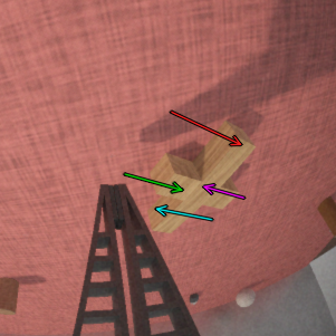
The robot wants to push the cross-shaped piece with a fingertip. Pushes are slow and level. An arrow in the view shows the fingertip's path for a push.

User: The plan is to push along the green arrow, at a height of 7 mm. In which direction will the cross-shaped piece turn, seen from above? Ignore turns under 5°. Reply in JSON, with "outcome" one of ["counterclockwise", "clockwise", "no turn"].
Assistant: {"outcome": "counterclockwise"}
